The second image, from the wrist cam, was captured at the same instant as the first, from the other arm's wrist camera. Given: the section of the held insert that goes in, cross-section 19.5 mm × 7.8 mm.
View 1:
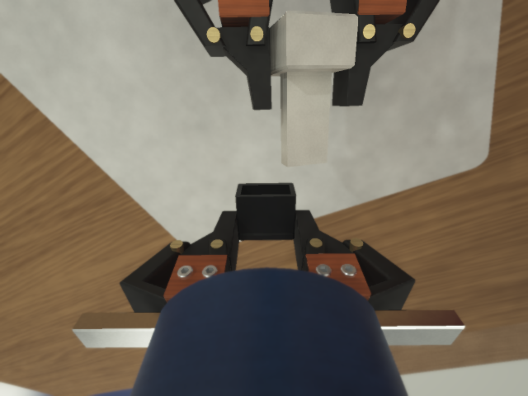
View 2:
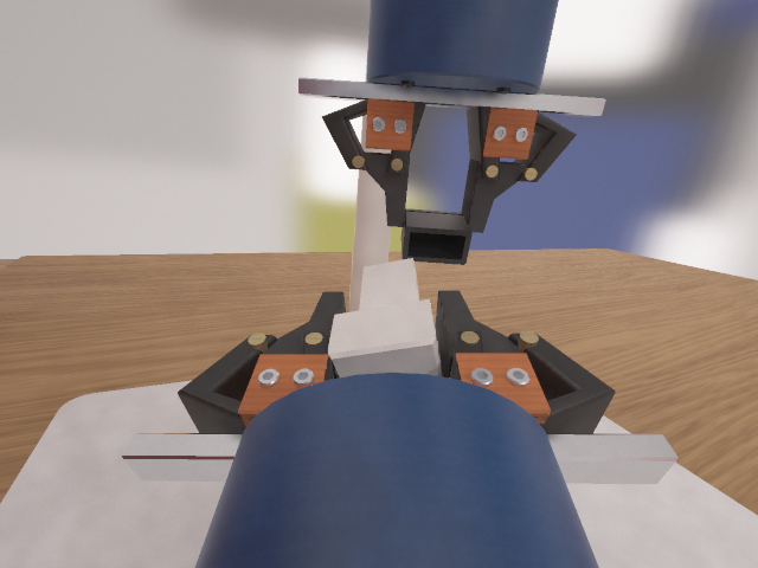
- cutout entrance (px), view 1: [265, 189]
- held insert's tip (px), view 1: [303, 163]
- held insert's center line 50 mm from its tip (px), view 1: [306, 38]
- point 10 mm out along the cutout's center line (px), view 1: [265, 168]
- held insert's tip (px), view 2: [390, 270]
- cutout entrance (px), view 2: [436, 246]
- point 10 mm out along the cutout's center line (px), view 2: [439, 256]
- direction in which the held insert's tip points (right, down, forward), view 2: [0.02, -0.58, 0.82]
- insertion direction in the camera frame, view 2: [0.04, -0.50, 0.87]
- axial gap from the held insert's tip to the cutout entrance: 9.9 mm
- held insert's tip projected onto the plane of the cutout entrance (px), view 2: [390, 259]
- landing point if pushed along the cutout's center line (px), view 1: [302, 182]

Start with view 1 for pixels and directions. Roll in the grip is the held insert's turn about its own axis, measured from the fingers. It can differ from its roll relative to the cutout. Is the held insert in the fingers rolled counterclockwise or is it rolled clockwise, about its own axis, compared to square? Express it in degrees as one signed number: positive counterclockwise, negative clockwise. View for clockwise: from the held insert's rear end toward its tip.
11

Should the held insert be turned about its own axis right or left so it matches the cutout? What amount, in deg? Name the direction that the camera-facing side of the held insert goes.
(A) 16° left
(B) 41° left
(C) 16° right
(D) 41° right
A

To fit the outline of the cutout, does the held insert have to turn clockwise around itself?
yes

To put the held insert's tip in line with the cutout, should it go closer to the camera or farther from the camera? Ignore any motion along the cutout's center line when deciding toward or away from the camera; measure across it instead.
closer

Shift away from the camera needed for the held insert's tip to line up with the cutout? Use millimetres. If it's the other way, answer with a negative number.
-9.0

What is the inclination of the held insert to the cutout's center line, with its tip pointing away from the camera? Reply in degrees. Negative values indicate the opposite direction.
-5

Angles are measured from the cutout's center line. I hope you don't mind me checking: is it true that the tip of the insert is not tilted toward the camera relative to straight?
No

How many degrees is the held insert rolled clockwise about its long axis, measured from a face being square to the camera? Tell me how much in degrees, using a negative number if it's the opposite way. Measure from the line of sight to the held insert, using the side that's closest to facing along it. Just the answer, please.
-25
